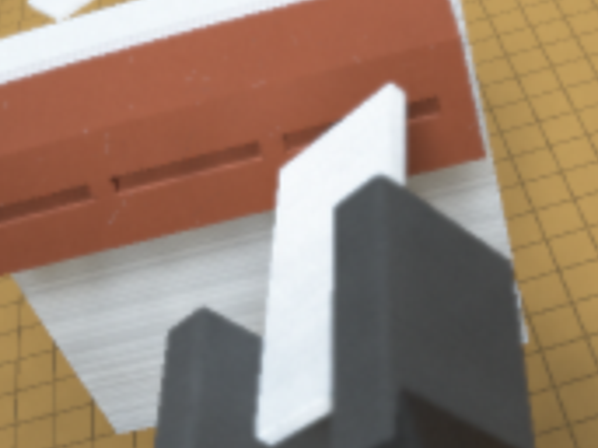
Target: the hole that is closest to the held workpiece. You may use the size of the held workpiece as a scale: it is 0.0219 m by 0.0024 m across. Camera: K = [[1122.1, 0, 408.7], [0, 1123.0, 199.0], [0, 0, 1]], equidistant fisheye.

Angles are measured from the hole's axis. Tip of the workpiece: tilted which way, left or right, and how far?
7° to the right

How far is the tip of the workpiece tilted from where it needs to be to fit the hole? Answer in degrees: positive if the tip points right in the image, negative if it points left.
+7°
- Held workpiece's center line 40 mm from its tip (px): (328, 372)
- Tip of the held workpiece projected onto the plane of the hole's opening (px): (336, 102)
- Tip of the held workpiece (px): (340, 131)
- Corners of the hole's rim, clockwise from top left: (282, 136), (435, 98), (439, 114), (287, 151)
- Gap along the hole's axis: 7 mm
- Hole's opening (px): (360, 125)

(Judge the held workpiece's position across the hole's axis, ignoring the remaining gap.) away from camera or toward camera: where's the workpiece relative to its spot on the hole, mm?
toward camera, 5 mm

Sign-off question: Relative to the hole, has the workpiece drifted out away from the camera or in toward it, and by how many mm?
In toward the camera, 5 mm

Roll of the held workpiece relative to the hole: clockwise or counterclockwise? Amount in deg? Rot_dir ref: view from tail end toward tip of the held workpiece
Counterclockwise, 34 degrees

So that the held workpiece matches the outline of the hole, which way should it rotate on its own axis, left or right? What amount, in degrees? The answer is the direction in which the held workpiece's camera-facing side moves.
Right, 34 degrees
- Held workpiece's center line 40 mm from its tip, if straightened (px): (372, 361)
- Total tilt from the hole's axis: 7 degrees
